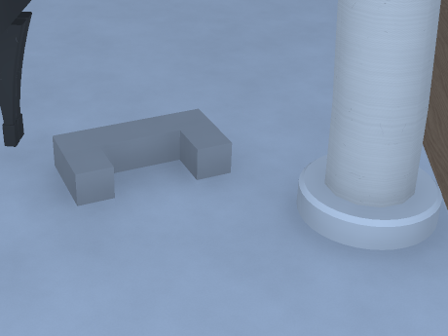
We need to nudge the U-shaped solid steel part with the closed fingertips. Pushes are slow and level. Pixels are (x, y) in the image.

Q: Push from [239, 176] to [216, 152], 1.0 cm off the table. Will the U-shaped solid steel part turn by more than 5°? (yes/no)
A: yes
